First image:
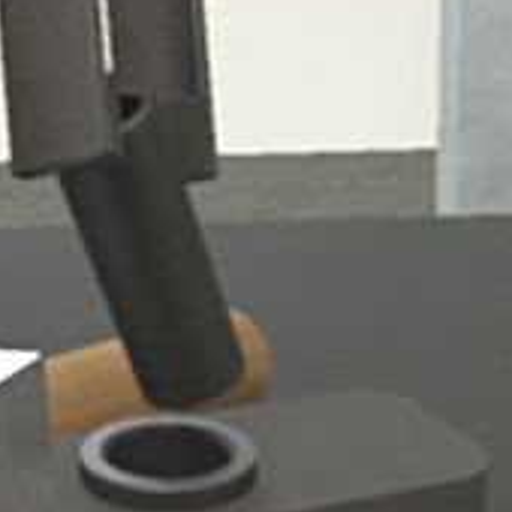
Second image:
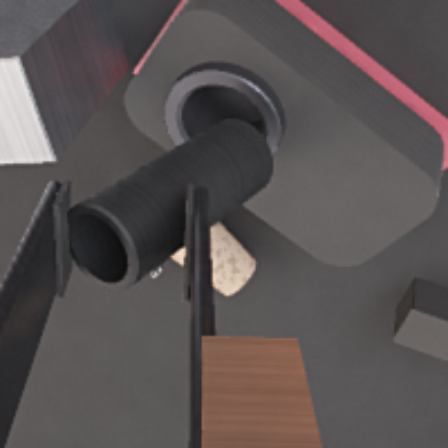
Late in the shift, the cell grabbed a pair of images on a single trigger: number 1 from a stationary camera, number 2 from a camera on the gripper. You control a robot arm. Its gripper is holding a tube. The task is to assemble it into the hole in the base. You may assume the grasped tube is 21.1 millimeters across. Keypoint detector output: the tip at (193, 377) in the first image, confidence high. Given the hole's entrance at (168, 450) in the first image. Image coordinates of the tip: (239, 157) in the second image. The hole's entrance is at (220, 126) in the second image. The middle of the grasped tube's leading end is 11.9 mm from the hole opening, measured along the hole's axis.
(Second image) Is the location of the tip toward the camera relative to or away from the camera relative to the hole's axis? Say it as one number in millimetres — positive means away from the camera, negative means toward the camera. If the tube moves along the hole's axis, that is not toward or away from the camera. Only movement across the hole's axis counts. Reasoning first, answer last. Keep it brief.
The second image: tip at (239, 157), hole at (220, 126)
The first image: tip at (193, 377), hole at (168, 450)
Let g be the gap along the axis, d the offset away from the second image's camera, and s the offset to the right in the second image
s ≈ 8.1 mm
In the second image it looks 4.9 mm out along the axis: 0.63 g + 0.78 d - 0.02 s = 4.9
In the first image it looks 13.8 mm out along the axis: 0.91 g - 0.33 d + 0.24 s = 13.8
Solving: g = 11.9 mm, d = -3.1 mm
=> -3.1
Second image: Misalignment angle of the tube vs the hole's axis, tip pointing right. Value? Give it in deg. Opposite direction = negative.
20
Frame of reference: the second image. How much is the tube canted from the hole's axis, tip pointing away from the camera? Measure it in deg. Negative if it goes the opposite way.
4
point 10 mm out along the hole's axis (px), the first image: (168, 401)
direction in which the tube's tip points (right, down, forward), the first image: [0.30, 0.77, 0.57]
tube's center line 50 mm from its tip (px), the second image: (112, 239)
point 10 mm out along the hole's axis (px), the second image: (209, 147)
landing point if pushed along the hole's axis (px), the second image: (251, 131)
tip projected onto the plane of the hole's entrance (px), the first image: (193, 435)
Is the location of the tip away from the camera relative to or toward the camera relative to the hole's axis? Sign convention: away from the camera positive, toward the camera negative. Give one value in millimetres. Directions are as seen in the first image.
7.3
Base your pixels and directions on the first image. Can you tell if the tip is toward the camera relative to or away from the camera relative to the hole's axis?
away
